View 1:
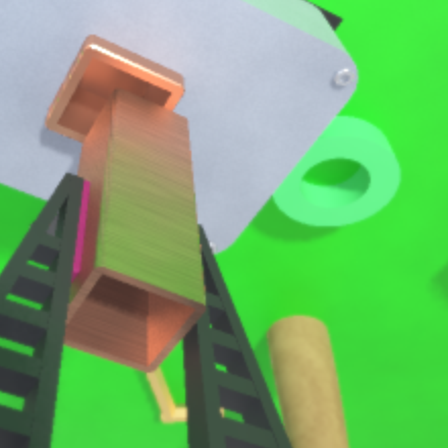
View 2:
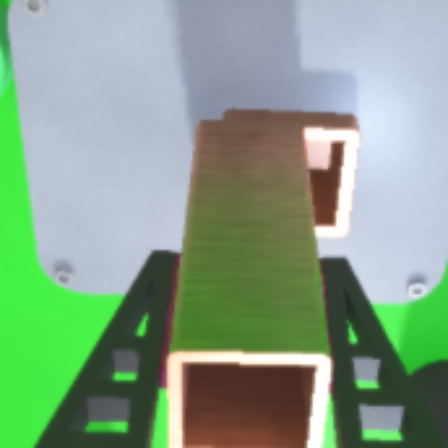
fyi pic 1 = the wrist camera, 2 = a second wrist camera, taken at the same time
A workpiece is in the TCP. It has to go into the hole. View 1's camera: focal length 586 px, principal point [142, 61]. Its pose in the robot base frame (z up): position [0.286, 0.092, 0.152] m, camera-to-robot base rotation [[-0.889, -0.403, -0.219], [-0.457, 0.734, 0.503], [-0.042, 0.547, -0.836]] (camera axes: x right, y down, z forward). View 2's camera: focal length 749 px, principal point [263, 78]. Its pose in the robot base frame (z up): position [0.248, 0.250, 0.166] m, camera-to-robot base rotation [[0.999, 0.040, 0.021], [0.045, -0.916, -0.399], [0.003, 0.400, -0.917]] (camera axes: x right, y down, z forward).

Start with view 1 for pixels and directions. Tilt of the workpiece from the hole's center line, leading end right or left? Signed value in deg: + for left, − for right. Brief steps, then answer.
Leading end at [134, 133]
50 mm back along its center line: [126, 305]
If it were straight, that would be at [130, 307]
The difference has a component of 3.7 px left
At about 5.9 px/mm, that's 3.7 / 5.9 = 0.6 mm
Its tail end leans asin(0.6 / 50) = 1° that way, so its leading end points right
Final answer: -1
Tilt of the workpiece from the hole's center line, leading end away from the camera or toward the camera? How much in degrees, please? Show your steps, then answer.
Leading end at [134, 133]
50 mm back along its center line: [126, 305]
If it were straight, that would be at [130, 307]
The difference has a component of 1.0 px toward the camera
At about 4.0 px/mm, that's 1.0 / 4.0 = 0.2 mm
Its tail end leans asin(0.2 / 50) = 0° that way
Final answer: 0°
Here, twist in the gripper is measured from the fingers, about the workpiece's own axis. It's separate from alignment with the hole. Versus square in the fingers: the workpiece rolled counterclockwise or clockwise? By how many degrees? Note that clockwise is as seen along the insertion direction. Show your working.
Across its leading end, its midline runs from [97, 117] to [170, 149]
Square in the fingers, that would run from [97, 117] to [170, 149]
So it's rolled about 0°
Final answer: 0°
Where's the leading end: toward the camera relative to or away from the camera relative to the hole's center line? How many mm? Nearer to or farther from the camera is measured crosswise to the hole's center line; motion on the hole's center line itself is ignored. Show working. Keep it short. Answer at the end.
View 1: leading end at [134, 133], hole at [113, 108]
View 2: leading end at [248, 165], hole at [287, 183]
Let g be the gap along the axis, d the offset away from view 1's camera, and s the offset to the right in view 1
s ≈ 5.3 mm
In view 1 it looks 5.7 mm out along the axis: 0.55 g + 0.83 d - 0.03 s = 5.7
In view 2 it looks -3.7 mm out along the axis: 0.6 g - 0.76 d + 0.25 s = -3.7
Solving: g = 0.3 mm, d = 6.9 mm
Final answer: Away, 6.9 mm
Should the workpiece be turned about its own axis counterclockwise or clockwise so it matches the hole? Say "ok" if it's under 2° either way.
ok
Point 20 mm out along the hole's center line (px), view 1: [109, 161]
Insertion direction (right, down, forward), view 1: [0.00, -0.48, 0.88]
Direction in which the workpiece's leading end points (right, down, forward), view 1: [0.01, -0.47, 0.88]
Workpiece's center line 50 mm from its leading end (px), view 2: [247, 386]
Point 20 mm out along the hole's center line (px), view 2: [290, 254]
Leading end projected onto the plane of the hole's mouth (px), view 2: [248, 164]
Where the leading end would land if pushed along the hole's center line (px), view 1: [134, 132]
